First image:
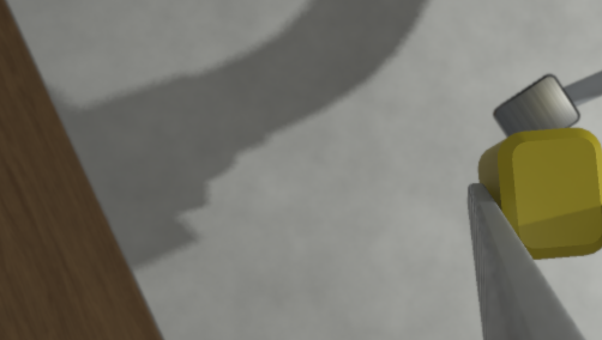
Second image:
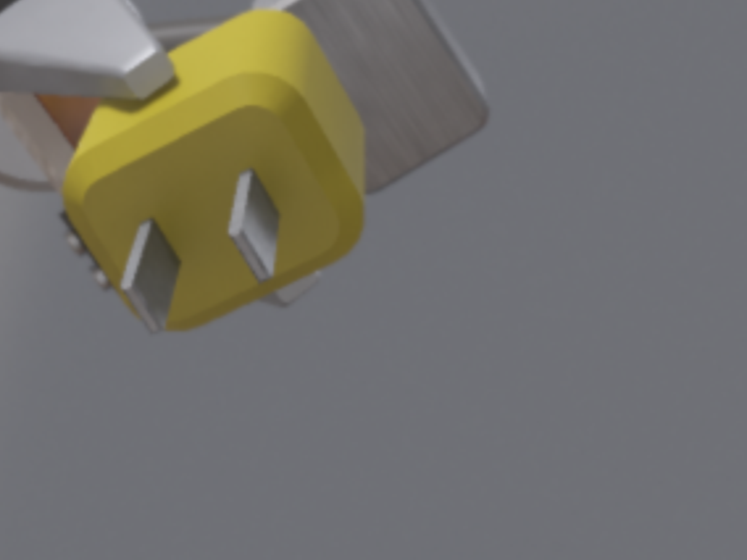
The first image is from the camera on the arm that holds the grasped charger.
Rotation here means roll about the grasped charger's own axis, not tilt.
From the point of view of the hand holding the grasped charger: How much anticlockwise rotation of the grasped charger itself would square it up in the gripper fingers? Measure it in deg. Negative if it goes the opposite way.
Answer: -5
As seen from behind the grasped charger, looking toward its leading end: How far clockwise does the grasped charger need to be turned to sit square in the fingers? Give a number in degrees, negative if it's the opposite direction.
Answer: 5
